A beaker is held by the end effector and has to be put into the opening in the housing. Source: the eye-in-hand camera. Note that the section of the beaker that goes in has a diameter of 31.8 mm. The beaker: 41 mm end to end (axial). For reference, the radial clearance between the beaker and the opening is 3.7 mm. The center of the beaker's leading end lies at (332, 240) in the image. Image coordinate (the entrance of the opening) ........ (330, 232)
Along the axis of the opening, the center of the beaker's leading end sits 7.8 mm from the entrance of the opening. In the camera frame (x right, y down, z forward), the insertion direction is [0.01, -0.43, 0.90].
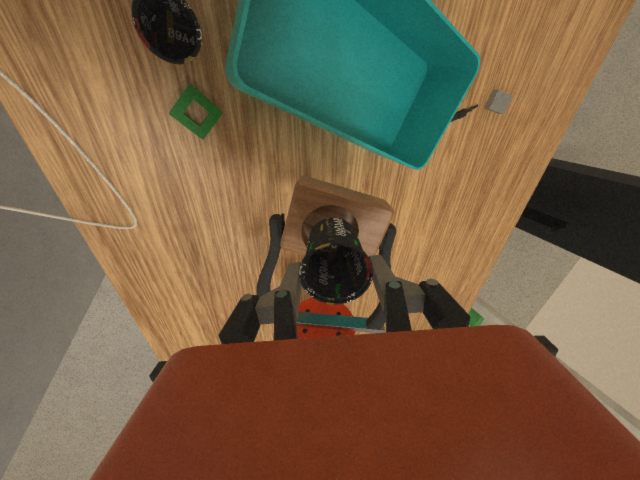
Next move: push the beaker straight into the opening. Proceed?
Yes. It's lined up and straight, so push it straight in.
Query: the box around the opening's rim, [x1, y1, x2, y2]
[301, 205, 358, 257]
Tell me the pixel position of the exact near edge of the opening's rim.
(327, 205)
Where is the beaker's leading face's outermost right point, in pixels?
(357, 238)
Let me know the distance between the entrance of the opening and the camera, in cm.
16.1 cm
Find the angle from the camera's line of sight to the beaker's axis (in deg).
26°
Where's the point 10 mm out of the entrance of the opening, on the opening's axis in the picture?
(330, 239)
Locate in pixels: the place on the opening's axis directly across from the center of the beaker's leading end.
(330, 237)
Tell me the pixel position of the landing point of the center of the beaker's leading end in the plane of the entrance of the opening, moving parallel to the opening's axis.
(332, 235)
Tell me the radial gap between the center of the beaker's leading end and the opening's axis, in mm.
2.5 mm
